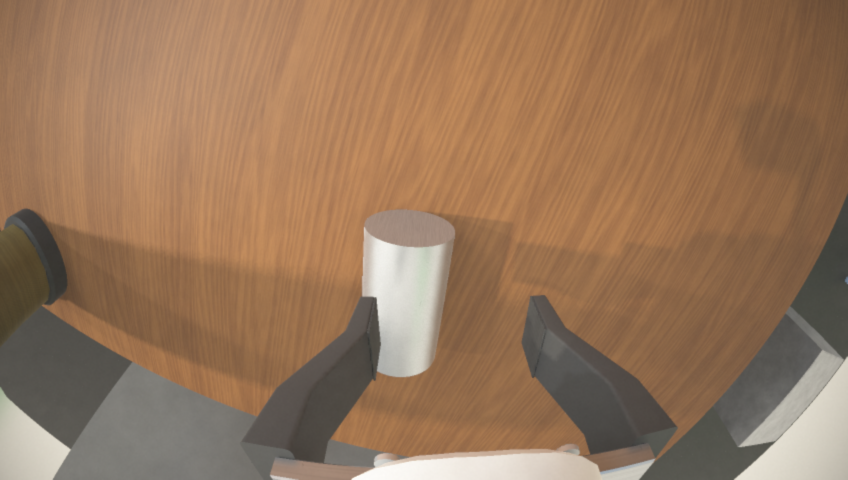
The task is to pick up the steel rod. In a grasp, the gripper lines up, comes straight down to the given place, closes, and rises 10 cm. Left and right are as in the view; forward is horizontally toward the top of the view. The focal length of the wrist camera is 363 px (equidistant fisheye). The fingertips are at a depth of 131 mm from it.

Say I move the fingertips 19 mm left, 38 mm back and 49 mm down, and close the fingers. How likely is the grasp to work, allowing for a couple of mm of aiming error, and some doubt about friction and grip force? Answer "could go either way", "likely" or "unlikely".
could go either way
